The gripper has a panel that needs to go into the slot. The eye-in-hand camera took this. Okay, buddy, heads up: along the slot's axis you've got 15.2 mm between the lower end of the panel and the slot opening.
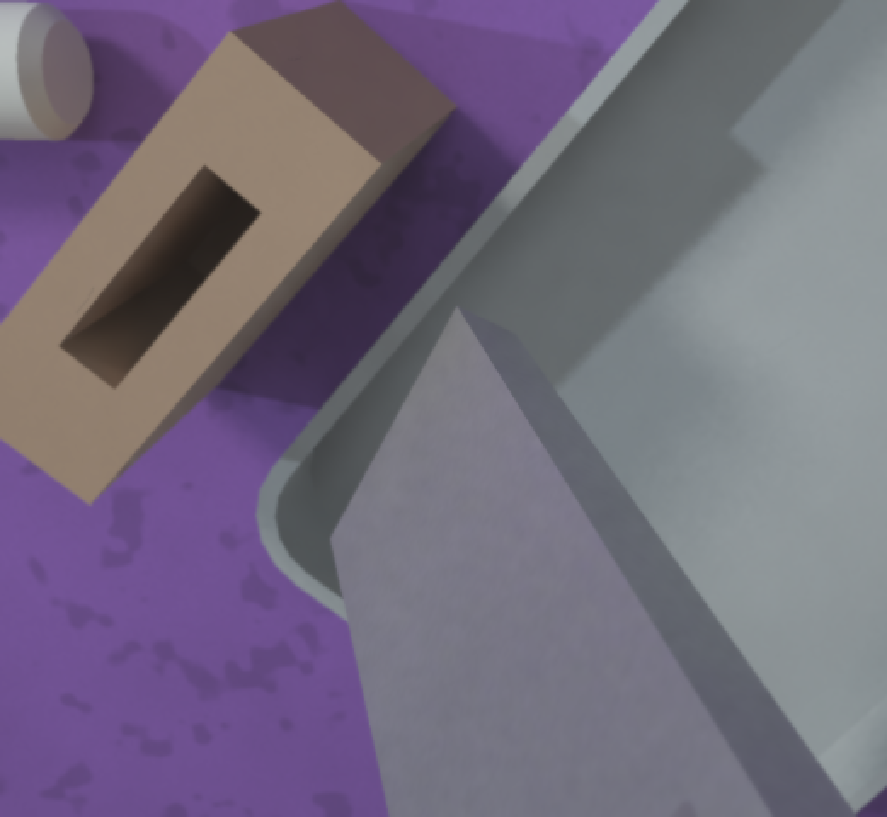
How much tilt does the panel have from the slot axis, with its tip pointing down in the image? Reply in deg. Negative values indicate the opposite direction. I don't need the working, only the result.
0

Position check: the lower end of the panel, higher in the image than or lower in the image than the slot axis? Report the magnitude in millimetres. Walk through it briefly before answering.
Tip at (422, 435), slot at (158, 280)
Gap along the axis ≈ 15.2 mm
Pushed straight in, it lands at (453, 383)
Its miss has a component of 101.1 px down in the image
Scale that way ≈ 8.6 px/mm
Offset = 101.1 / 8.6 = 11.8 mm
=> 11.8 mm lower

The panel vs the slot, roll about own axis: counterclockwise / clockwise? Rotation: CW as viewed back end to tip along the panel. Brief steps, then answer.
Across its tip, its midline runs from (360, 548) to (486, 319)
Matched to the slot, that would run from (337, 537) to (508, 332)
So it's rolled about 11° counterclockwise
=> Counterclockwise

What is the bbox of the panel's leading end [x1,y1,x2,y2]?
[330, 305, 514, 559]

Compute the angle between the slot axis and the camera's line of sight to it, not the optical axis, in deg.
29

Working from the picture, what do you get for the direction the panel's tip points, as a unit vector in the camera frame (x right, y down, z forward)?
[-0.35, -0.35, 0.87]

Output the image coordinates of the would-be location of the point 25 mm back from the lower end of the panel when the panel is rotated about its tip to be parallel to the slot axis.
(353, 550)
